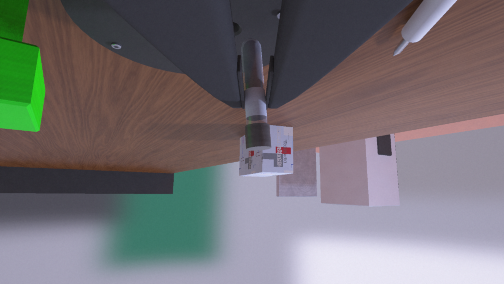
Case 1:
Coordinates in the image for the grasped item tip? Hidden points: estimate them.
(250, 39)

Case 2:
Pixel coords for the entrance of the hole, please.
(228, 29)

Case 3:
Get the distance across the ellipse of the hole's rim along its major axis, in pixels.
22

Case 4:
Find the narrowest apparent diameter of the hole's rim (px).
13

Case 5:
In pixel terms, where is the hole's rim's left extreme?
(217, 28)

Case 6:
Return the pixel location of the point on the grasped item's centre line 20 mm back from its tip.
(253, 83)

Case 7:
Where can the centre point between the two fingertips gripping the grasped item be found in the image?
(255, 103)

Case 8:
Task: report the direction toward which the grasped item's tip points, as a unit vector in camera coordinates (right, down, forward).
[-0.07, -0.98, 0.18]

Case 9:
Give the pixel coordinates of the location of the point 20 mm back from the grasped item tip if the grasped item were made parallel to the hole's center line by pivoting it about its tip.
(249, 83)

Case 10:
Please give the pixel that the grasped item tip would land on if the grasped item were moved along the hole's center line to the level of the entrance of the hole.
(250, 25)

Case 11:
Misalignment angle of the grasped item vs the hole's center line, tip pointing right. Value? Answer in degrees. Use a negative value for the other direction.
-5

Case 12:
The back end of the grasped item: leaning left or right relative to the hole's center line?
right

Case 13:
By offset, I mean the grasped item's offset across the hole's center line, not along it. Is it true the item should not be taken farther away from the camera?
No

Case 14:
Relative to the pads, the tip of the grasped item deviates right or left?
left
